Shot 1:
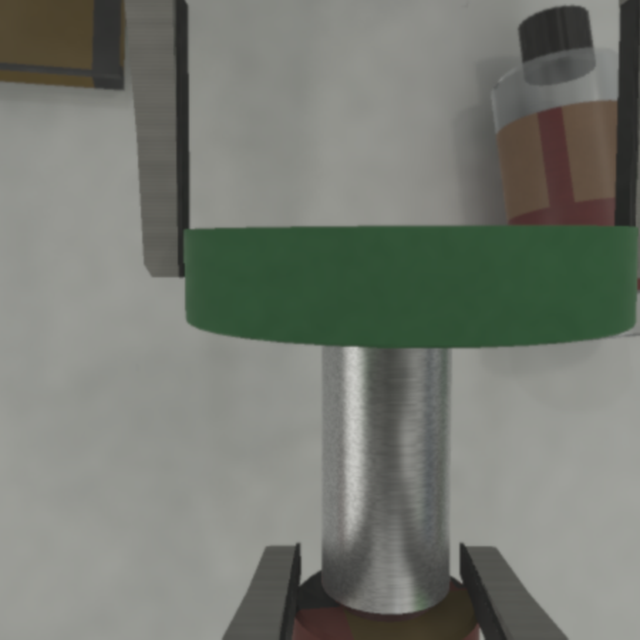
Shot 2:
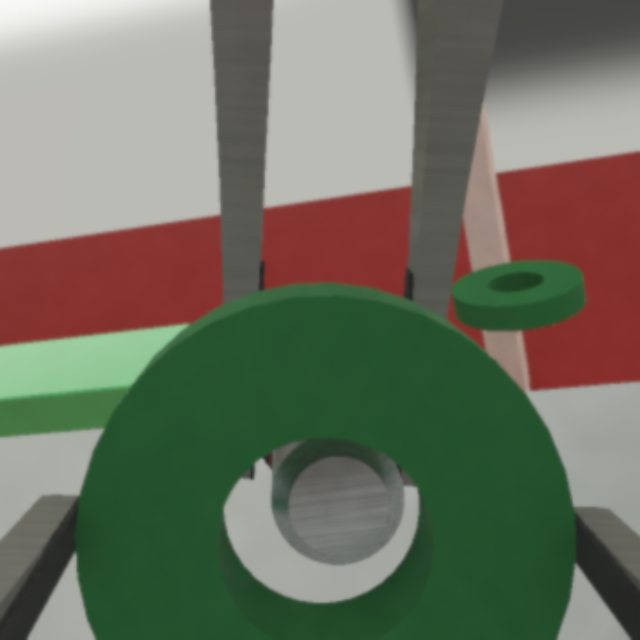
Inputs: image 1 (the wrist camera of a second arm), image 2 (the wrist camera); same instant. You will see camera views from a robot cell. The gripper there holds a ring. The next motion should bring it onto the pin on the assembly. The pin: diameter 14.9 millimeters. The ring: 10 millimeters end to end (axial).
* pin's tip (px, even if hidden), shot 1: (386, 318)
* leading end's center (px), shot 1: (403, 316)
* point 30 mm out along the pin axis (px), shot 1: (388, 52)
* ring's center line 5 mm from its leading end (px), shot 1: (403, 273)
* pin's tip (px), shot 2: (338, 505)
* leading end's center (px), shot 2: (321, 506)
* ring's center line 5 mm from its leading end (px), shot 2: (323, 524)
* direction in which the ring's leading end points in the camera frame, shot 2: [0.00, -0.03, 1.00]
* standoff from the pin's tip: 0.2 mm
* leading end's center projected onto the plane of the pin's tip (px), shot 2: (321, 505)
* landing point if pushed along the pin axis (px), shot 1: (403, 318)
